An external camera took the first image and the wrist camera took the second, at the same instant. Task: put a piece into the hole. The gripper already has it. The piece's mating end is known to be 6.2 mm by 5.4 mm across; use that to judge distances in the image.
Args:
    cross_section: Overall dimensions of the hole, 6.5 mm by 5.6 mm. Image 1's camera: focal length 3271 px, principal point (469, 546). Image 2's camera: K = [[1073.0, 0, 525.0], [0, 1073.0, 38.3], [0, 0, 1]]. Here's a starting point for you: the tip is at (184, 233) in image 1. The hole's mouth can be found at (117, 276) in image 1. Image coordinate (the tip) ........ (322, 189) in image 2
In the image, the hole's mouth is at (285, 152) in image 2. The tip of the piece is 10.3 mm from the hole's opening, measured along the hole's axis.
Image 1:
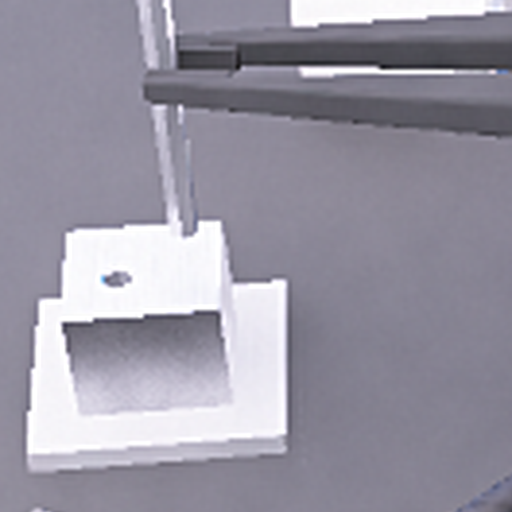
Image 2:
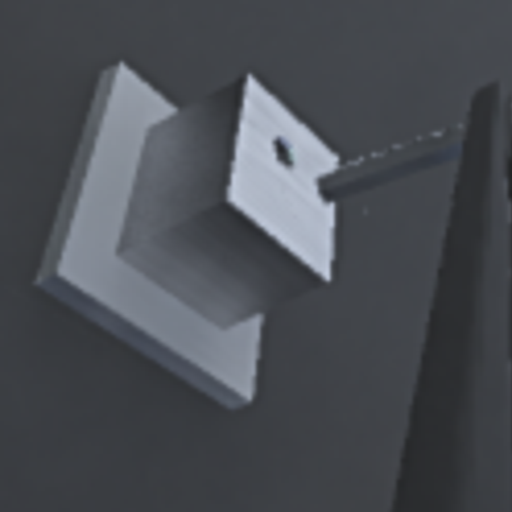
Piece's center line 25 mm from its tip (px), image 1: (170, 125)
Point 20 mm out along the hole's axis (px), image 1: (103, 199)
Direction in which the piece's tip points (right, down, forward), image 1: [0.07, 0.81, 0.59]
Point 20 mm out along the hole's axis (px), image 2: (368, 111)
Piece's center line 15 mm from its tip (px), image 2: (395, 163)
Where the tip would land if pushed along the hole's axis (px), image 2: (277, 211)
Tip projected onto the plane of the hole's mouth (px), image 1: (191, 272)
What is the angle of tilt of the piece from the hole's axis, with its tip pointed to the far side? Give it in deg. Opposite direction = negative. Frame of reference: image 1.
-7.3
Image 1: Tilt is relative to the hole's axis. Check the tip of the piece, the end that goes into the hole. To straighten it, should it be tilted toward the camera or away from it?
Away from it
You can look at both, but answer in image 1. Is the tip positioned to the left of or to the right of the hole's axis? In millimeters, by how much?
15.1 mm right
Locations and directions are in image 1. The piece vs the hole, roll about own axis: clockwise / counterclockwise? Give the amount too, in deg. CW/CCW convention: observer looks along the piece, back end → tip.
Unclear from this view: somewhere between 26.0° clockwise and 13.0° counterclockwise. A closer look or another angle would help.
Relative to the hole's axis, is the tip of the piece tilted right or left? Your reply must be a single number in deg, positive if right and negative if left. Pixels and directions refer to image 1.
-1.4
